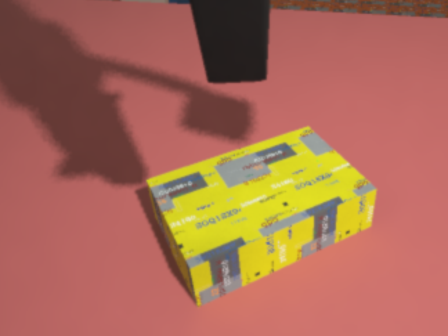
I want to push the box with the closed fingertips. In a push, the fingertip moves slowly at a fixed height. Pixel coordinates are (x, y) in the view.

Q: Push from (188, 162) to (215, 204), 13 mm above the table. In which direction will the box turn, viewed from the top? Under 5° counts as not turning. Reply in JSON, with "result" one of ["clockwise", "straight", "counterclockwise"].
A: {"result": "counterclockwise"}
